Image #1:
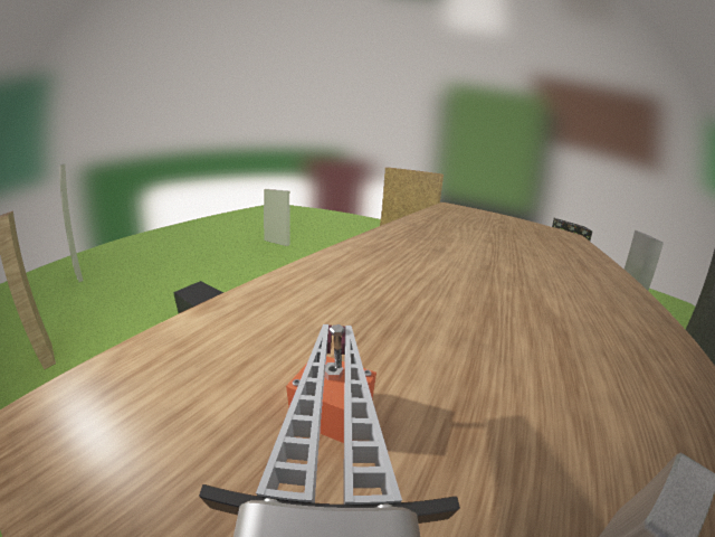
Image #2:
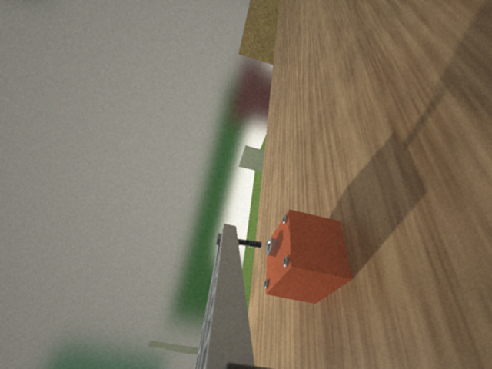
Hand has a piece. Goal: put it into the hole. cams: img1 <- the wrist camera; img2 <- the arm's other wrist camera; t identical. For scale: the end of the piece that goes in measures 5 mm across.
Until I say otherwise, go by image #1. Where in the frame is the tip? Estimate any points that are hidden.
(338, 366)
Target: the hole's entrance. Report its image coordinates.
(333, 368)
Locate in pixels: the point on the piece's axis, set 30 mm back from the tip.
(337, 330)
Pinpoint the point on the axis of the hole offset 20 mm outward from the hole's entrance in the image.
(333, 346)
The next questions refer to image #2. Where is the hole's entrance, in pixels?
(268, 246)
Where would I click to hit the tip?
(261, 245)
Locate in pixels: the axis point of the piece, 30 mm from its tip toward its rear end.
(219, 239)
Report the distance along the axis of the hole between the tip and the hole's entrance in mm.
7.4 mm
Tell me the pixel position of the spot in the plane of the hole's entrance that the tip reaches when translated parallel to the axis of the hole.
(271, 247)
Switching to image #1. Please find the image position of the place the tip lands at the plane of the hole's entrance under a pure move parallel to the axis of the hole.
(338, 374)
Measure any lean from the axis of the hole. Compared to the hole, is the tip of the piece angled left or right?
Right.
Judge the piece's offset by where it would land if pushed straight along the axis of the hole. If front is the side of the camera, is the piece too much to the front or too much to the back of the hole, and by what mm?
Too much to the front, 5.8 mm.
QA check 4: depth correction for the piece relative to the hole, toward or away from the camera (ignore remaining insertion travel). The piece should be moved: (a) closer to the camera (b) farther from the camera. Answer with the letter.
b
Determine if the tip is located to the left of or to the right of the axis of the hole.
right
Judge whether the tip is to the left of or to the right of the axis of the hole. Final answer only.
right
